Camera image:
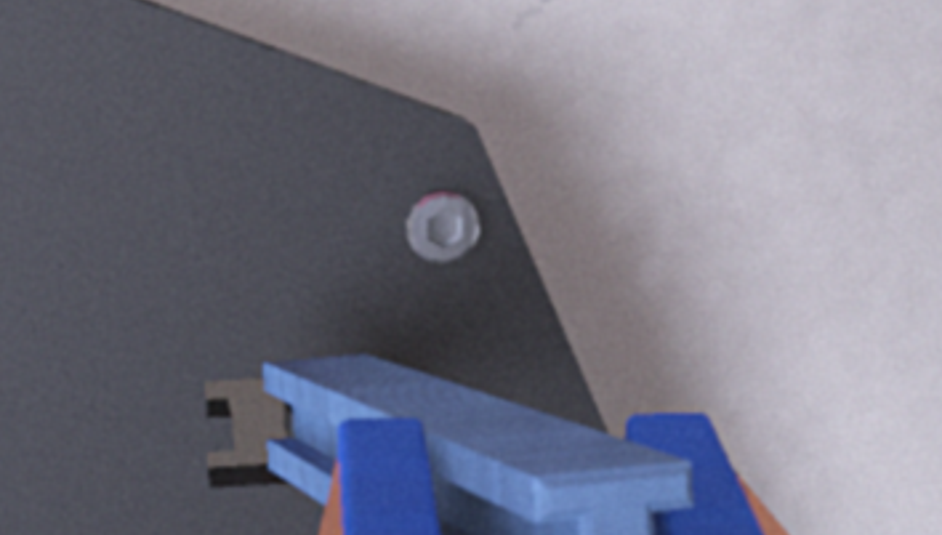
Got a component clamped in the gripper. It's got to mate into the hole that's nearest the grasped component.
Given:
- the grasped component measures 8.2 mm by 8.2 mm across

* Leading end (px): [315, 409]
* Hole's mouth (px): [261, 432]
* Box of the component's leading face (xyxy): [269, 361, 361, 458]
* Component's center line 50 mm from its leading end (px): [542, 518]
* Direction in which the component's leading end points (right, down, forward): [-0.23, 0.04, 0.97]
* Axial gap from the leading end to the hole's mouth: 7.8 mm
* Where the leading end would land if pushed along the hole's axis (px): [304, 381]

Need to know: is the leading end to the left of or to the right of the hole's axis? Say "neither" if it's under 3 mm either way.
Right

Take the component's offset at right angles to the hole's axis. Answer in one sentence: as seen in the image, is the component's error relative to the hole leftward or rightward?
Its error is rightward.

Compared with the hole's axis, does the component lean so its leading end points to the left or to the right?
Left

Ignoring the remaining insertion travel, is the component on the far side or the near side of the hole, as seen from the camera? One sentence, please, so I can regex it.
It is on the near side.

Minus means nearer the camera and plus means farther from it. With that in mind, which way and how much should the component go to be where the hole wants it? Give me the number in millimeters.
+2.9 mm

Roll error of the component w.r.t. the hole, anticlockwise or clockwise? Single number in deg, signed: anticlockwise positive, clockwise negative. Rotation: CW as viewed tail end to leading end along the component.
0

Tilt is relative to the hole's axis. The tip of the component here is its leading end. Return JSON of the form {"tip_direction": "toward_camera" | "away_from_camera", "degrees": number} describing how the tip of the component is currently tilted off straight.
{"tip_direction": "away_from_camera", "degrees": 8}
